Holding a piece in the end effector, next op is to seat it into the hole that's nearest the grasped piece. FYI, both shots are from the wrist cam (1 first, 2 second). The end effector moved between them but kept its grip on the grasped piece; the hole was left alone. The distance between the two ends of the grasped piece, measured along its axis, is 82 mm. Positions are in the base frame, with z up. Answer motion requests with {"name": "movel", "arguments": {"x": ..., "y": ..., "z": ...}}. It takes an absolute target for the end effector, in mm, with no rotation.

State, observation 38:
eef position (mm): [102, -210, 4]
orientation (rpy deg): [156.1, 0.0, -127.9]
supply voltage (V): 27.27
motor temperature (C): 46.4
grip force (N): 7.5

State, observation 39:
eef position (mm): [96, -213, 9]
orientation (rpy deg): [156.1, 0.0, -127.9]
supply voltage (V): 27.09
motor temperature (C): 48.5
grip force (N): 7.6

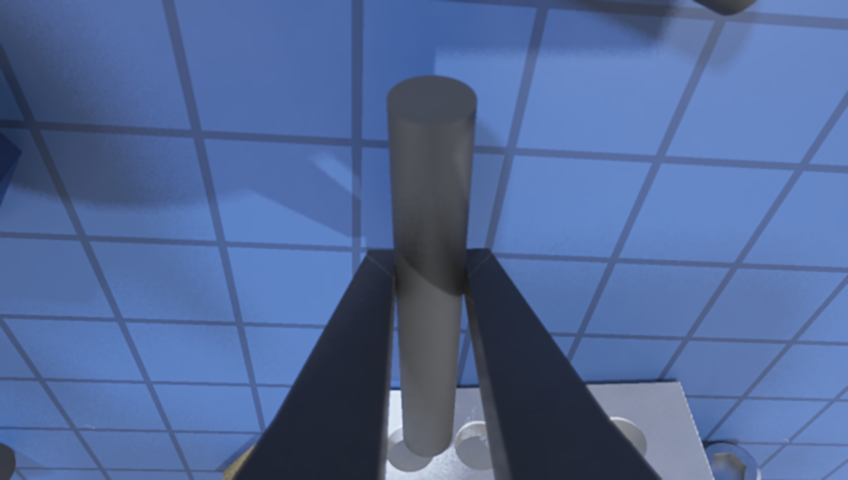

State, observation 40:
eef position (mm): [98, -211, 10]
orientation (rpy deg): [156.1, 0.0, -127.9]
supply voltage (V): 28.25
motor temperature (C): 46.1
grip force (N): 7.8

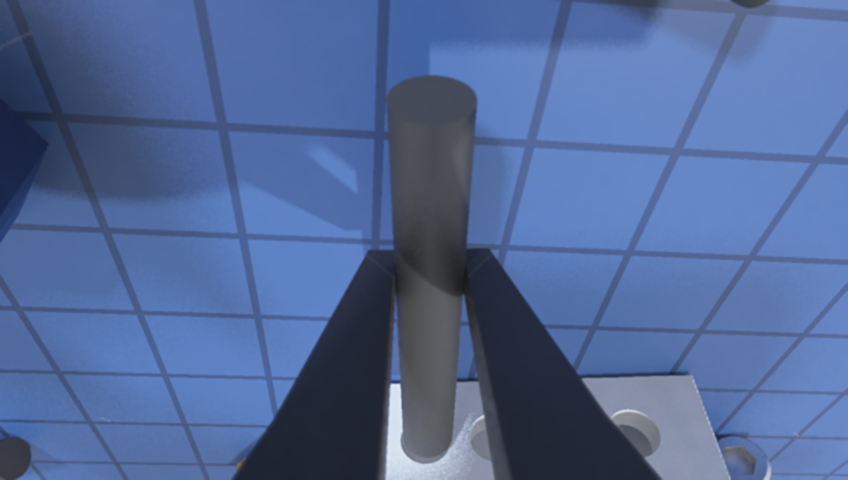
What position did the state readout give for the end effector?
[98, -211, 10]

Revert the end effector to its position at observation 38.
{"name": "movel", "arguments": {"x": 102, "y": -210, "z": 4}}

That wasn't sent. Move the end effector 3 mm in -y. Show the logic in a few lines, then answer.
Now at [98, -211, 10]
Move by [0, -3, 0]
x: 98 + 0 = 98
y: -211 - 3 = -214
z: 10 + 0 = 10
Answer: {"name": "movel", "arguments": {"x": 98, "y": -214, "z": 10}}

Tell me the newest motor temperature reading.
46.1 C
